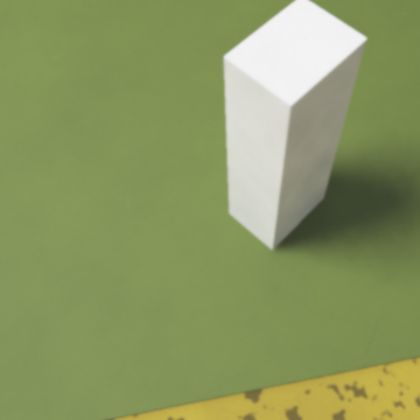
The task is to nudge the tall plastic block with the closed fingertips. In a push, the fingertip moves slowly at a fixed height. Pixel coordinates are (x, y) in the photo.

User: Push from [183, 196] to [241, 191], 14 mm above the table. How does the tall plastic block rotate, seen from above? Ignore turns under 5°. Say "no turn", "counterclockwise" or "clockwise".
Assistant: no turn
